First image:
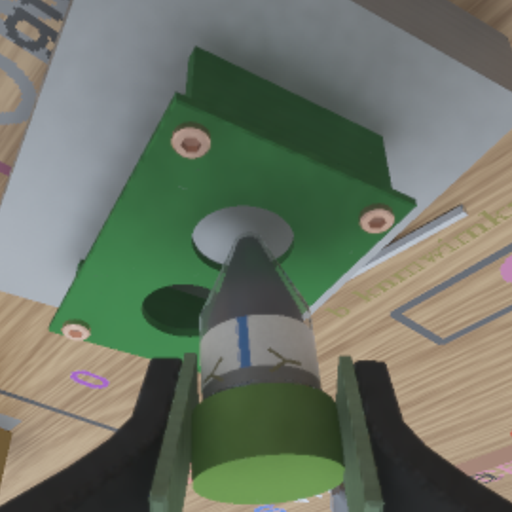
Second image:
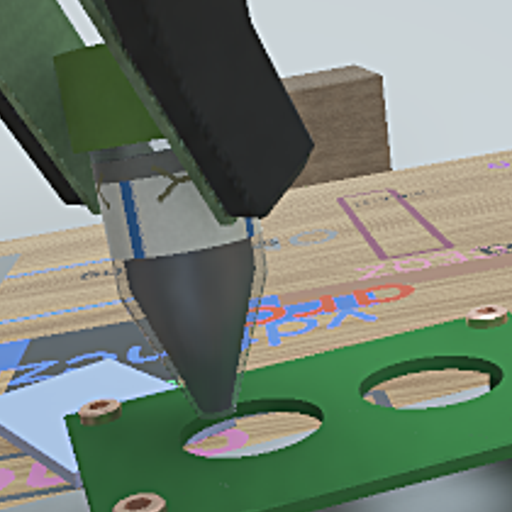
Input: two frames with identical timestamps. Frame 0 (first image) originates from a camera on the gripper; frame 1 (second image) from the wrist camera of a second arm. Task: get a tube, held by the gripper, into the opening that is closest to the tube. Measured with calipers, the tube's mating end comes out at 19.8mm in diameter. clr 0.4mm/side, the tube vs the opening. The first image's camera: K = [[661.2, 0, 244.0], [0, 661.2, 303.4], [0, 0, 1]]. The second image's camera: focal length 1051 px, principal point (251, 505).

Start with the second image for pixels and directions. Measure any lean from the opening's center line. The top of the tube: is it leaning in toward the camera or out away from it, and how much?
Out away from the camera, 5 degrees

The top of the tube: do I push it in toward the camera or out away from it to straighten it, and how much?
In toward the camera, 5 degrees

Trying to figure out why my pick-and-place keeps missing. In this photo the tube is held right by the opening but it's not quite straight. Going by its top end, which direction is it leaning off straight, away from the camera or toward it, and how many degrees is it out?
Away from the camera, 5°

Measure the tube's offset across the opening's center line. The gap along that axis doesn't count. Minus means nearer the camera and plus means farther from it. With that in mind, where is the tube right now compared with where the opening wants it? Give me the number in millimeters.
-2.2 mm

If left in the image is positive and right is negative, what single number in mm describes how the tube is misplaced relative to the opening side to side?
+4.3 mm
